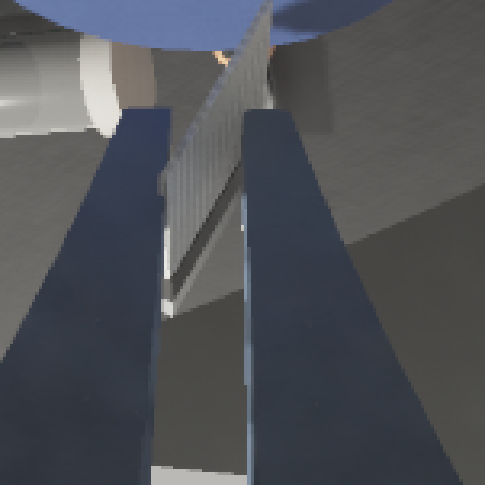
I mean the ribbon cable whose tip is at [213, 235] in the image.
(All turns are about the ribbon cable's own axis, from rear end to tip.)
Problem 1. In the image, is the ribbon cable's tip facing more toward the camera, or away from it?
Away

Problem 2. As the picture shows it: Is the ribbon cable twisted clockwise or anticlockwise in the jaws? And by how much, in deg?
Clockwise, 26.2°

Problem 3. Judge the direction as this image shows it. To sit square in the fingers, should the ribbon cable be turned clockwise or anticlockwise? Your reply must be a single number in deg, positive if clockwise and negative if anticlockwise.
-26.2

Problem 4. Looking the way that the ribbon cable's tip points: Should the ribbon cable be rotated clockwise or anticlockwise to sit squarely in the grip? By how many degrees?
Anticlockwise, 26.2°
